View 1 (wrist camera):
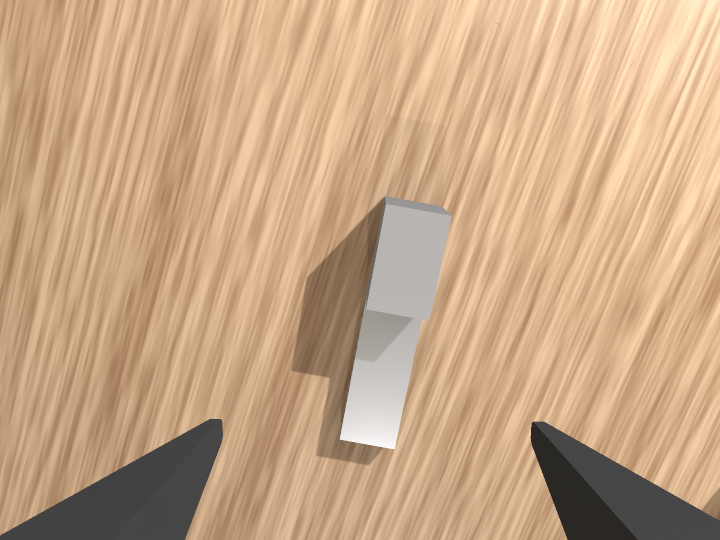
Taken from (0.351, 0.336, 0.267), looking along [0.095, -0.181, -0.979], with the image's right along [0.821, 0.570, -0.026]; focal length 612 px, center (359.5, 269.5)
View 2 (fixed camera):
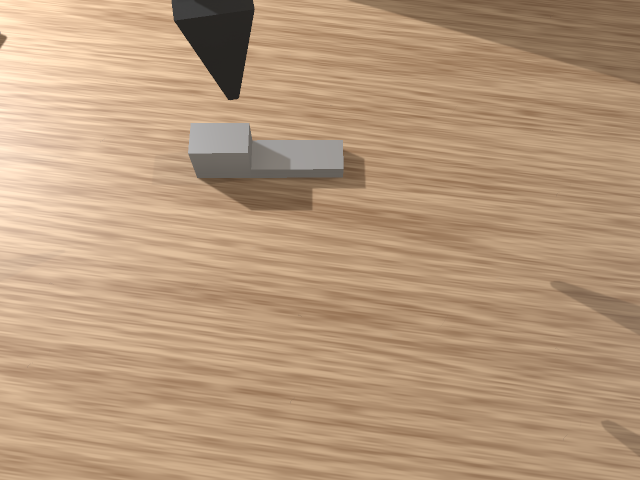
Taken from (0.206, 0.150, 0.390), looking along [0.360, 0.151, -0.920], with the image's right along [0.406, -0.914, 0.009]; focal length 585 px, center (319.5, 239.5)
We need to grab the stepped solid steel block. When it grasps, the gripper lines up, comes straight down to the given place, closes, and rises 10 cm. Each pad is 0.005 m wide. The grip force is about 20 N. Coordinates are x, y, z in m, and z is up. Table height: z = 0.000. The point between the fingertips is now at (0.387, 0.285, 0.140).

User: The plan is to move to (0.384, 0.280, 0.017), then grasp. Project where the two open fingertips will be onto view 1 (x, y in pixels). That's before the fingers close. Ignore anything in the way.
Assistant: (281, 299) and (444, 299)

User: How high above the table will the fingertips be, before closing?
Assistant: 0.017 m

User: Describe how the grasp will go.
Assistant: It's held firmly, and lifts cleanly.
